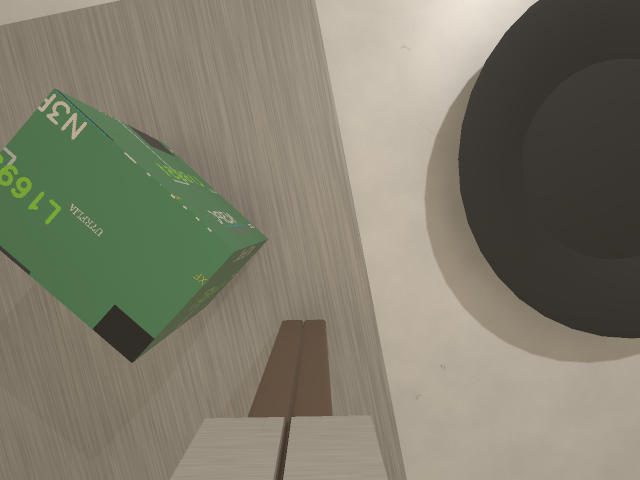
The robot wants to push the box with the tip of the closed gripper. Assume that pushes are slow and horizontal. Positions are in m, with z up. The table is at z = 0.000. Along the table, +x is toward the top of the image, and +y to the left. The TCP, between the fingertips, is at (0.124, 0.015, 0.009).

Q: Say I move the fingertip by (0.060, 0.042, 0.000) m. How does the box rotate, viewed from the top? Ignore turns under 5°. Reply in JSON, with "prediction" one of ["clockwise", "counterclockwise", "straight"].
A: {"prediction": "counterclockwise"}

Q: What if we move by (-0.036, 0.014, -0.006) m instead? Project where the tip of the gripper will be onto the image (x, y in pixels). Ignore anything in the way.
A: (282, 386)
